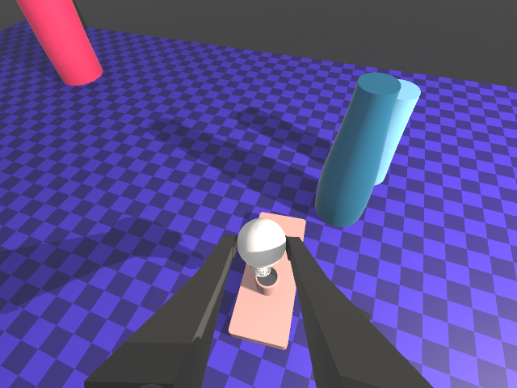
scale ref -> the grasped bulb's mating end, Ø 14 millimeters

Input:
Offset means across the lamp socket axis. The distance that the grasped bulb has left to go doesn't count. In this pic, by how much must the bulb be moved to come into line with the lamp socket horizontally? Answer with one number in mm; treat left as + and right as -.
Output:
-4 mm
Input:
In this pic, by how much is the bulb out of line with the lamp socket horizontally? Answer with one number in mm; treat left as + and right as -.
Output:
+4 mm
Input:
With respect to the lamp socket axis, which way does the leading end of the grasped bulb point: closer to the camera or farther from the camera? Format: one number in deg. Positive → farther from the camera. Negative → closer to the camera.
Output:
-4
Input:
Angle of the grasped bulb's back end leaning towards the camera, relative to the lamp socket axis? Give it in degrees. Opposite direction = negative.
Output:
-4
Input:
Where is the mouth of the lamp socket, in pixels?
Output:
(267, 275)
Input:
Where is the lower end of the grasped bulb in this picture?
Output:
(261, 268)
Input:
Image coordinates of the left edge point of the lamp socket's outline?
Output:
(256, 276)
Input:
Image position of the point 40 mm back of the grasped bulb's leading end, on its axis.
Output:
(261, 234)
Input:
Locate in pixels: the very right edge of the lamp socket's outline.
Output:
(277, 275)
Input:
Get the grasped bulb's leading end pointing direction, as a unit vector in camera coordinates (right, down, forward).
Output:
[0.00, 0.68, 0.74]
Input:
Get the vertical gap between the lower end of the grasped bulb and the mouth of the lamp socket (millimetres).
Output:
13 mm
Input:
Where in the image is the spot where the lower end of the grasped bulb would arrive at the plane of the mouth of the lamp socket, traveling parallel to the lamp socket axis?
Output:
(261, 275)
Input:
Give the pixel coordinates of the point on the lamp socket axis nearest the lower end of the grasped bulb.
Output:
(266, 268)
